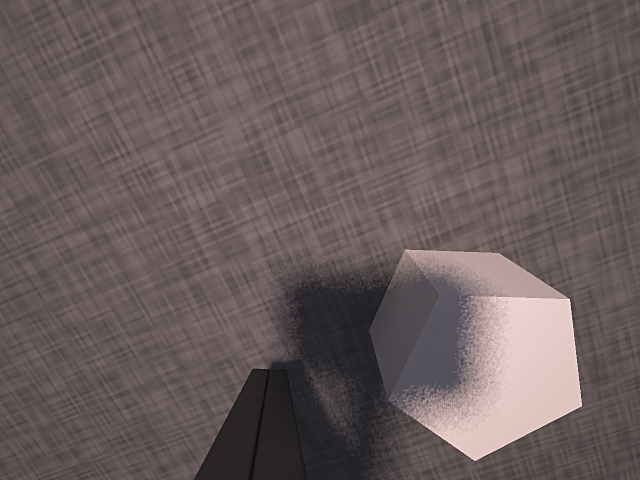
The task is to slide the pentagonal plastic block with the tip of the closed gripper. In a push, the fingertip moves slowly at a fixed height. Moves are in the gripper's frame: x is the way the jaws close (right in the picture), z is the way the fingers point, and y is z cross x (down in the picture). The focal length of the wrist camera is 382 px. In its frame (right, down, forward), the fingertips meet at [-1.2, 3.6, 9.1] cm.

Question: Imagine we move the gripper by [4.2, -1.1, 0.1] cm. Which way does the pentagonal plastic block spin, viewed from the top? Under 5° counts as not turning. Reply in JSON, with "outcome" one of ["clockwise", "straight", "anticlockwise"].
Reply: {"outcome": "straight"}

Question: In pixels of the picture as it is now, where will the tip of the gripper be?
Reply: [451, 348]

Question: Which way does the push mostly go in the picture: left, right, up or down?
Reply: right

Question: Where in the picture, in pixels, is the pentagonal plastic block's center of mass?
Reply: [463, 338]

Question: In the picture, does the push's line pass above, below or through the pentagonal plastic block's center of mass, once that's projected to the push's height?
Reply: Through it
